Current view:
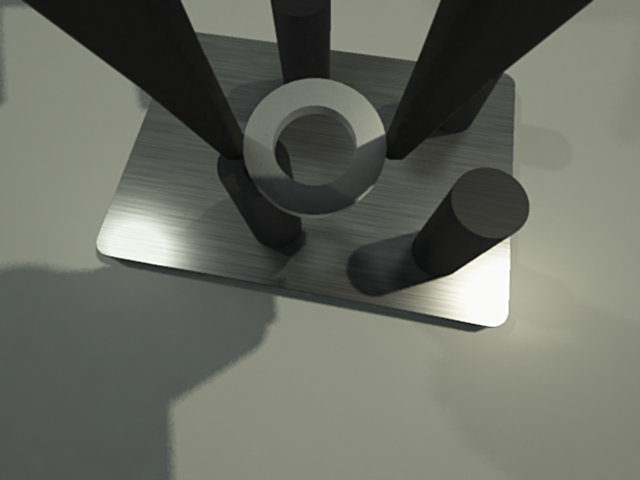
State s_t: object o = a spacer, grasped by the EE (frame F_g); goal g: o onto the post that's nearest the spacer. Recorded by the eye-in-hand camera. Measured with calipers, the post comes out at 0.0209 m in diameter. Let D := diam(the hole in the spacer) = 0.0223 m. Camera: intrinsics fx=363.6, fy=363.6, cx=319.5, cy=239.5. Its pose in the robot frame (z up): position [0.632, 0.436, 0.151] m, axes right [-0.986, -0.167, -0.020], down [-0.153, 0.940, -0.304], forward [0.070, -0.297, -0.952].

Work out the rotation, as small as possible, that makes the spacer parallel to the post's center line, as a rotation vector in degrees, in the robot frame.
[9, 3, 0]
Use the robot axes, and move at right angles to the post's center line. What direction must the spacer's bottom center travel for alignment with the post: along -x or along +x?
+x
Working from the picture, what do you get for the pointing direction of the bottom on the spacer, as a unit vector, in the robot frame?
[0.05, -0.16, -0.99]
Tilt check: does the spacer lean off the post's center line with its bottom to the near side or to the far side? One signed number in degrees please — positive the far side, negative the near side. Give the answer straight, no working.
10
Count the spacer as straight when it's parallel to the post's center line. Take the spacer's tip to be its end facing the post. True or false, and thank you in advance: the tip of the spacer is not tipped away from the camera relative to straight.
False
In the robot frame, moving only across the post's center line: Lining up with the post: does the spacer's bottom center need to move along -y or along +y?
+y
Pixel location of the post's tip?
(253, 163)
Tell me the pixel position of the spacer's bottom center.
(315, 151)
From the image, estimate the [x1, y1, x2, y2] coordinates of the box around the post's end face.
[217, 132, 289, 197]
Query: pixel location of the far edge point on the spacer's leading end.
(300, 89)
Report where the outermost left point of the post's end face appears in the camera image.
(217, 171)
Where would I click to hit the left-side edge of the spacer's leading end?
(248, 166)
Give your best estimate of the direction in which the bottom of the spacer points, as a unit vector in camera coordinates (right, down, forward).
[0.00, 0.14, 0.99]
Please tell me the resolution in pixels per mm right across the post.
3.5
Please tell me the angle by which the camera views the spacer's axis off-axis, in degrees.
22 degrees
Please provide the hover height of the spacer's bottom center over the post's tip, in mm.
3.3 mm
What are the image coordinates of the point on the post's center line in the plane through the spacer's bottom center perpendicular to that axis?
(251, 157)
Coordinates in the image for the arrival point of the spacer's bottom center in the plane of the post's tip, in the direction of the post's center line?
(315, 157)
